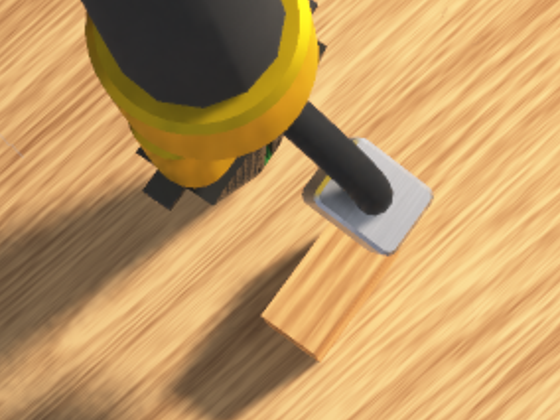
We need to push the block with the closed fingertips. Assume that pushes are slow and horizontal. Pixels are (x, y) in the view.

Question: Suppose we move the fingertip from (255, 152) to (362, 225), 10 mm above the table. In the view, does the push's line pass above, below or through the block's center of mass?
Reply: Above it

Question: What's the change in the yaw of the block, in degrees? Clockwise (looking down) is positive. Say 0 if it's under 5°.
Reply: 27
